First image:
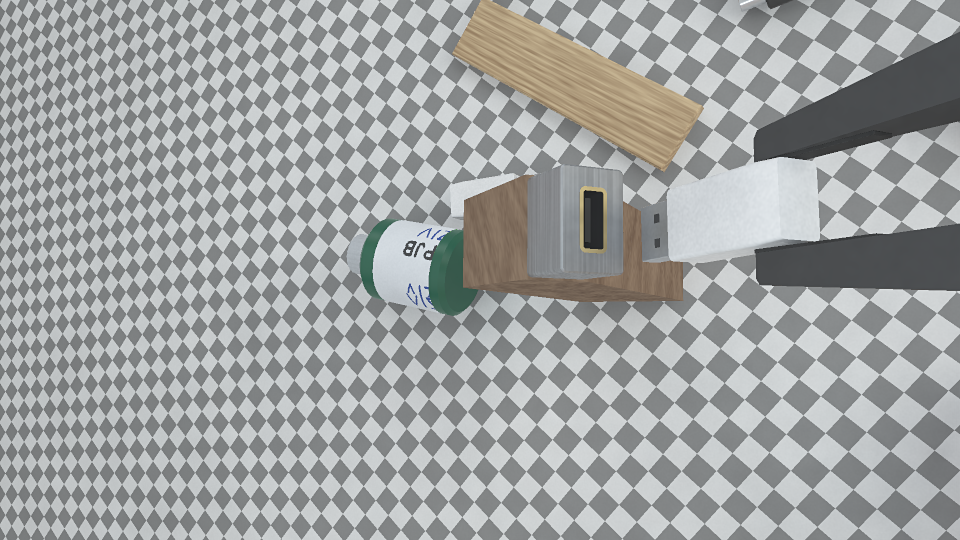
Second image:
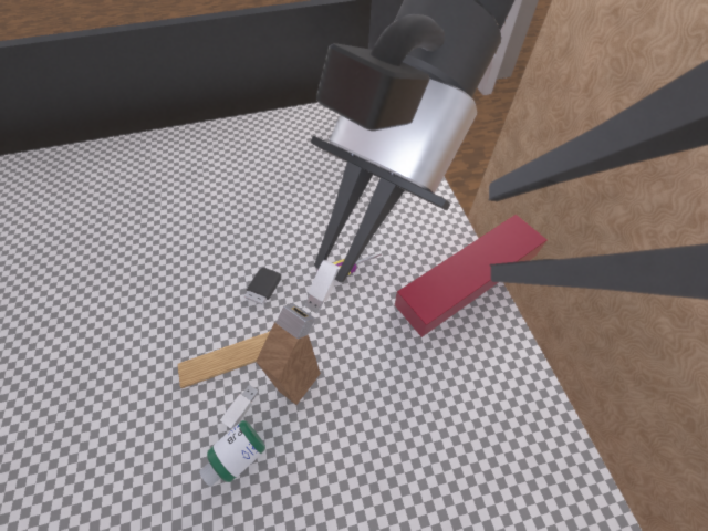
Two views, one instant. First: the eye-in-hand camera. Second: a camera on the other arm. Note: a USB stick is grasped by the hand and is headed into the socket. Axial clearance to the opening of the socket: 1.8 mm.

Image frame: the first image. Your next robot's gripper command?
Move the USB stick 6 mm toward the top of the picture and 12 mm nearer to the camera. Then guide it straight in.
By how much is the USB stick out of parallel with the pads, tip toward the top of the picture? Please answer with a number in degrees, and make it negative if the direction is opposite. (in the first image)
-2
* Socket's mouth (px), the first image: x=593, y=219
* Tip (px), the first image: x=649, y=235
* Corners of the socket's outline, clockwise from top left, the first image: x=583, y=189, x=603, y=191, x=603, y=249, x=583, y=248
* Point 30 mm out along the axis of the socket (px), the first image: x=684, y=197
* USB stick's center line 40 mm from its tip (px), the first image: x=792, y=200
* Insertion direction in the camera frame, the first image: [-0.40, 0.06, 0.92]
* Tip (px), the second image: x=311, y=309
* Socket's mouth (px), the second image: x=299, y=312
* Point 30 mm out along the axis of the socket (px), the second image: x=315, y=279
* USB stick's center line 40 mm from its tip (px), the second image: x=331, y=266
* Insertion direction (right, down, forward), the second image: [-0.44, 0.87, 0.21]
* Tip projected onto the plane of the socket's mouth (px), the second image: x=310, y=311
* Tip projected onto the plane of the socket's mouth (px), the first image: x=644, y=236
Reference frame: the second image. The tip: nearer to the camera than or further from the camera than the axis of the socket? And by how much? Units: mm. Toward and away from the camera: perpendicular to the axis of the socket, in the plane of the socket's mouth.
Further, 11 mm
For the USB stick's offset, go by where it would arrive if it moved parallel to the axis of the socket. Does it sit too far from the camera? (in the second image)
Yes.
